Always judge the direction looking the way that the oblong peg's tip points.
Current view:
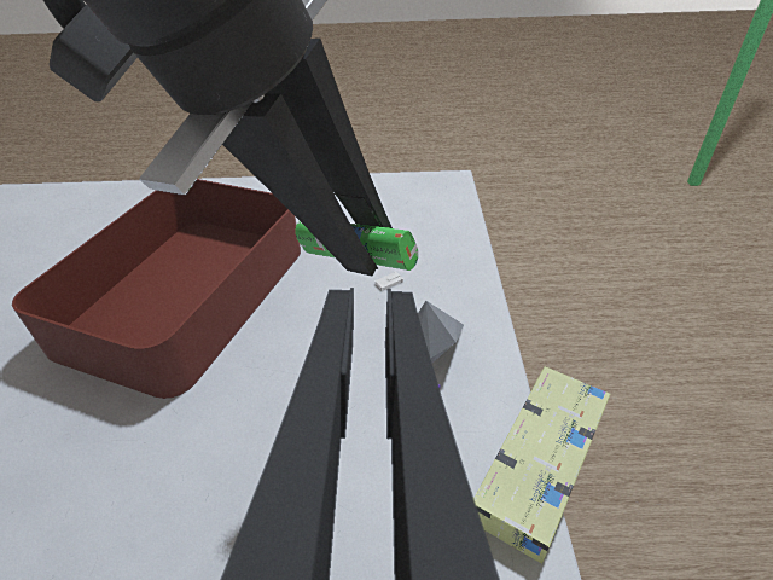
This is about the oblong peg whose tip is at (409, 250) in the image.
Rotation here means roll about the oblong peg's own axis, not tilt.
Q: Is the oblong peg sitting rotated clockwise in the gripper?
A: No
